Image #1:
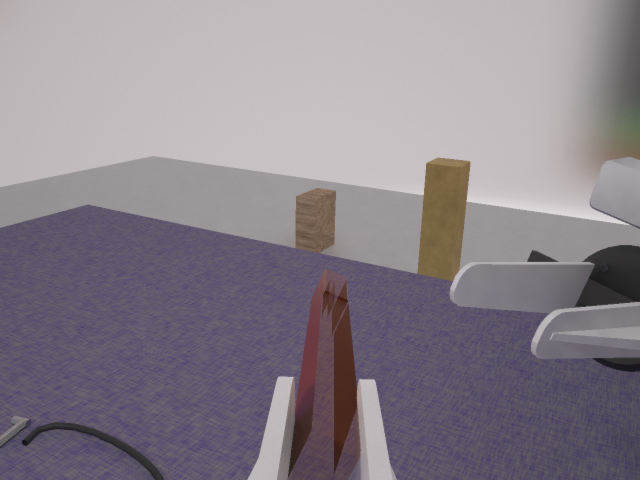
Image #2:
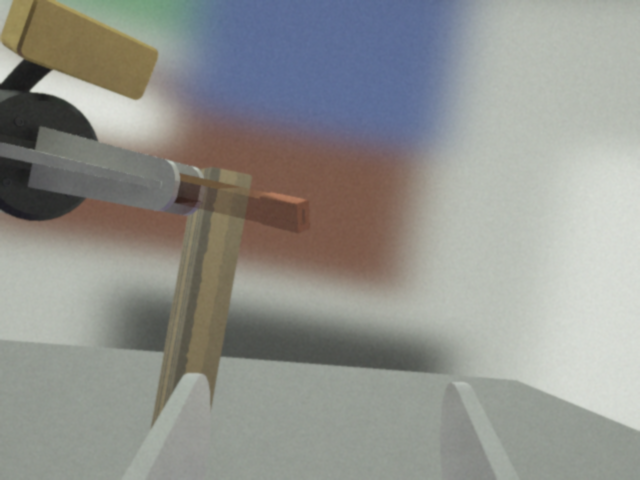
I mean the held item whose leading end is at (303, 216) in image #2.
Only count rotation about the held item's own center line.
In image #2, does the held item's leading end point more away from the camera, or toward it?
Toward
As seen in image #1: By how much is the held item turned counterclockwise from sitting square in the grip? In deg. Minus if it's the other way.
-22
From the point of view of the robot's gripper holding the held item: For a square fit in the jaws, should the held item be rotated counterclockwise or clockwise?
Counterclockwise
